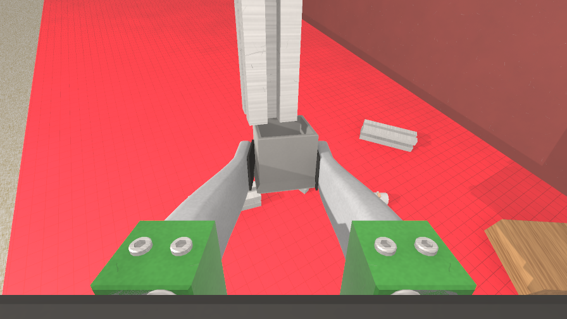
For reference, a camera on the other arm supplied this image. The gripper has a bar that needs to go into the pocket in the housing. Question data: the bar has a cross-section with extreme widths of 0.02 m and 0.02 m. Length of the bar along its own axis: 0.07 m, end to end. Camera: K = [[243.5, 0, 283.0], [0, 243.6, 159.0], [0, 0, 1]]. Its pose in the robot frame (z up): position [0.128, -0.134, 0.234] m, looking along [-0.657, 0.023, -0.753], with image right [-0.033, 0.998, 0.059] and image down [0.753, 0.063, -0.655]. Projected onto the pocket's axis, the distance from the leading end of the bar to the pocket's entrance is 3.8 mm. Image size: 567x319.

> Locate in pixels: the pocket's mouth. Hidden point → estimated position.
(282,125)

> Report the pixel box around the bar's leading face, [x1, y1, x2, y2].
[242, 105, 297, 125]

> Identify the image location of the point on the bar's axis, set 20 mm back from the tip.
(267,66)

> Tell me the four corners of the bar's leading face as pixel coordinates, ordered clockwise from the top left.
(242,108), (283,105), (297,120), (249,125)

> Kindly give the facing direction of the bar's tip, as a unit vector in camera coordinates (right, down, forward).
[-0.01, 0.85, 0.53]

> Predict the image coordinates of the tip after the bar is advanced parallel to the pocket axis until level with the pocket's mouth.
(268,122)

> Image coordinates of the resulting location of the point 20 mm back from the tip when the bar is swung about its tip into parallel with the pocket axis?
(267,66)

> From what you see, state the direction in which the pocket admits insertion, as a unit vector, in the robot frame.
[0.33, 0.06, -0.94]

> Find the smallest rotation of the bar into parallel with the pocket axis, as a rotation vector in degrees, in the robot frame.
[0, -2, 0]

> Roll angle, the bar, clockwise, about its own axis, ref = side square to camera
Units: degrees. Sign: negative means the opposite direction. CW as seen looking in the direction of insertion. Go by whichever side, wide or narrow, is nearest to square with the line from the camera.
-13

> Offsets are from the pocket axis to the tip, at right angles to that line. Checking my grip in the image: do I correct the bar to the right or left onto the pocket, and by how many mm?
Right, 6 mm

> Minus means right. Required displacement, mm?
-6 mm

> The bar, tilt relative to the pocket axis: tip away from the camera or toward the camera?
Away

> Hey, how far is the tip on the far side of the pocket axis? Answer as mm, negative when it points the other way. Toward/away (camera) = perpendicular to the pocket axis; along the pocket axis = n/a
4

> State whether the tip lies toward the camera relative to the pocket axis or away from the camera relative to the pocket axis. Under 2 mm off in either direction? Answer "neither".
Away

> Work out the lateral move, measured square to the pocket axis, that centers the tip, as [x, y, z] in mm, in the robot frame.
[3.2, 6.5, 1.5]

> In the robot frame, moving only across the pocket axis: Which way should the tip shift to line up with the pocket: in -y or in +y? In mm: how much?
+y, 7 mm
